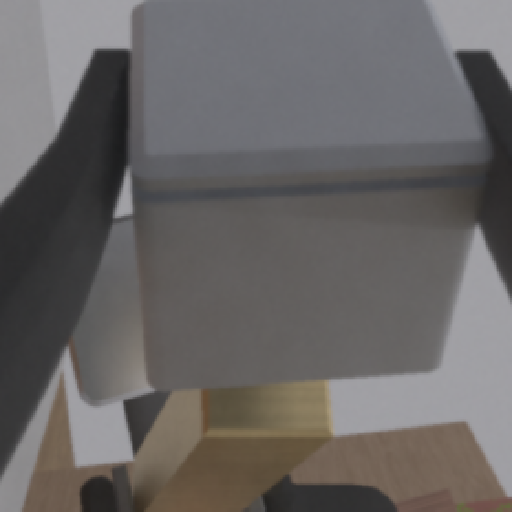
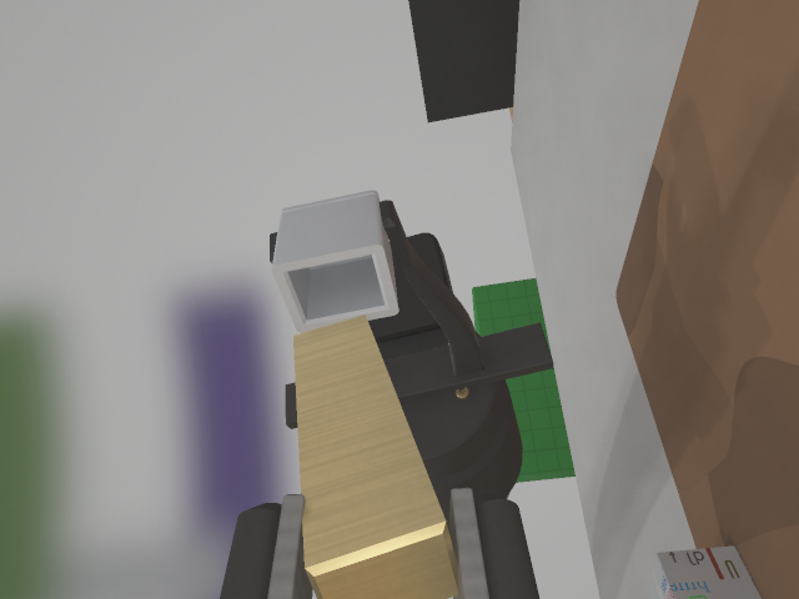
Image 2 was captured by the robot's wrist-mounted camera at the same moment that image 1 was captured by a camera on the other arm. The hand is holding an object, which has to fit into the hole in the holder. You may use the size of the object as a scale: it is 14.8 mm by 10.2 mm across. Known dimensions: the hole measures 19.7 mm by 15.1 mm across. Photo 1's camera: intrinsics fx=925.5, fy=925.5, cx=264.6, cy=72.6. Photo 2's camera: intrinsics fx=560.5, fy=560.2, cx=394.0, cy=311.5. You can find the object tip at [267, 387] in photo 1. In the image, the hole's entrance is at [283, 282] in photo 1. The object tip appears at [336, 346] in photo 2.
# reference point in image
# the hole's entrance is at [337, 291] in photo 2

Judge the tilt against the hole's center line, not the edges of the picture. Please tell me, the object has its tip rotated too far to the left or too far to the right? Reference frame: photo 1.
Too far to the right.

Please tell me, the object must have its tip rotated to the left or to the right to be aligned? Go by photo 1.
To the left.

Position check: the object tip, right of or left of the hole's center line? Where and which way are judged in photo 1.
left

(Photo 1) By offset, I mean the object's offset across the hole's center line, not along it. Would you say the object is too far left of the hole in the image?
Yes

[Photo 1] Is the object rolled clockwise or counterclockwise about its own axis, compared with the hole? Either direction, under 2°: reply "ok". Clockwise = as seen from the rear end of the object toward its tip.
ok

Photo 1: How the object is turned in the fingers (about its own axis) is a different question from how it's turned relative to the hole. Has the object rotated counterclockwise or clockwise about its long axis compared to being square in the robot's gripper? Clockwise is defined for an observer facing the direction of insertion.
counterclockwise

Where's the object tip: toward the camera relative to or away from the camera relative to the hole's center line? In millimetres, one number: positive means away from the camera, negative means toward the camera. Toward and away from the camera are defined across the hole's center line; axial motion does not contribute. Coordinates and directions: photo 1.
+2.7

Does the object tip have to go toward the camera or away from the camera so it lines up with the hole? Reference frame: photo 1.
toward

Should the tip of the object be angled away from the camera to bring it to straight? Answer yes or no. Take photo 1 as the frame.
yes

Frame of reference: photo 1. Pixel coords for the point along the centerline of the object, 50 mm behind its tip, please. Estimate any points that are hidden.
[189, 478]

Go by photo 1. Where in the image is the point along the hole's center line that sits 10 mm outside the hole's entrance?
[279, 346]

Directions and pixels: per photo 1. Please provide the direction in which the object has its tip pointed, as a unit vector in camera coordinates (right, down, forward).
[0.24, -0.55, -0.80]

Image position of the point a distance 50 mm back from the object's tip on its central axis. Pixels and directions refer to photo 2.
[373, 514]

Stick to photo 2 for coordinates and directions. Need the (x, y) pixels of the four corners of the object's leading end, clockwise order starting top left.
[297, 336], [362, 317], [373, 355], [310, 374]

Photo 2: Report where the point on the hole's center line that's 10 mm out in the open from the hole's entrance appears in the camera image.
[337, 319]

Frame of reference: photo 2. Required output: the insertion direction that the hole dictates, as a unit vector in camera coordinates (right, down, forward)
[-0.07, -0.65, 0.76]

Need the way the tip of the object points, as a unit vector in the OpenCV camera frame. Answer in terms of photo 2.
[-0.19, -0.35, 0.92]

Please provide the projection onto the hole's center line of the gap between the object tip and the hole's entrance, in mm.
21.5 mm

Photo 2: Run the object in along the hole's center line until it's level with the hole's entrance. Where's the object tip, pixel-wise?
[336, 281]

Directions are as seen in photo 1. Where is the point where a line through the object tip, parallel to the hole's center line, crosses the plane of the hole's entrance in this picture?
[275, 259]

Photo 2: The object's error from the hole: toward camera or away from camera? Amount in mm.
Toward camera, 2.8 mm.

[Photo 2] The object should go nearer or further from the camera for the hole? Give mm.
Further, 2.8 mm.
